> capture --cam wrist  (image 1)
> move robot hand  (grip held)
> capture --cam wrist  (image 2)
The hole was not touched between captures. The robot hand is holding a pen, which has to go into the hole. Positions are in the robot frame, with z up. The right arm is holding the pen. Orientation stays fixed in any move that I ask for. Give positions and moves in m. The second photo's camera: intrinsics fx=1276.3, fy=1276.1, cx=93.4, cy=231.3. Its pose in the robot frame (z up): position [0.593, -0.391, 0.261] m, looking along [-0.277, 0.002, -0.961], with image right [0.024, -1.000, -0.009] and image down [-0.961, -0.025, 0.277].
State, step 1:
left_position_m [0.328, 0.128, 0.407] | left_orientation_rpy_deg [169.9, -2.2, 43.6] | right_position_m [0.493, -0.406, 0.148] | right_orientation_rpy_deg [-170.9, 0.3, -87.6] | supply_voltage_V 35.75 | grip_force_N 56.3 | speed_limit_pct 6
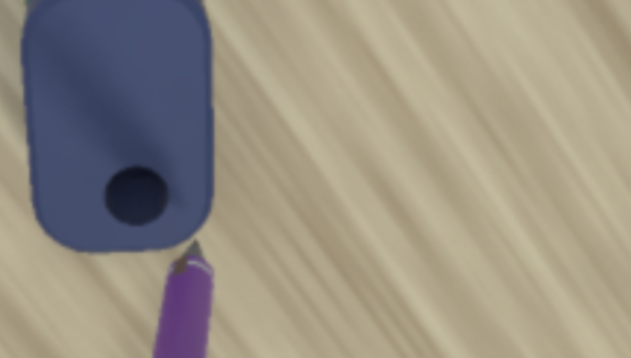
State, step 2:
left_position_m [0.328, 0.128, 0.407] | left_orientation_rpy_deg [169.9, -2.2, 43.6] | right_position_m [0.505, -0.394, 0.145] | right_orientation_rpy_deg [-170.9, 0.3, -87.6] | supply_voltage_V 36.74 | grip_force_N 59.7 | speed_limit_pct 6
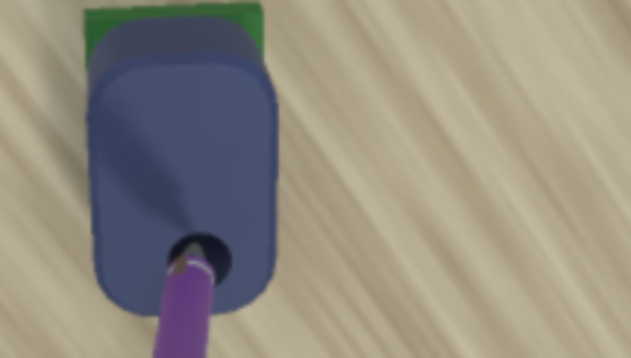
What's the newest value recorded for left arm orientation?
[169.9, -2.2, 43.6]
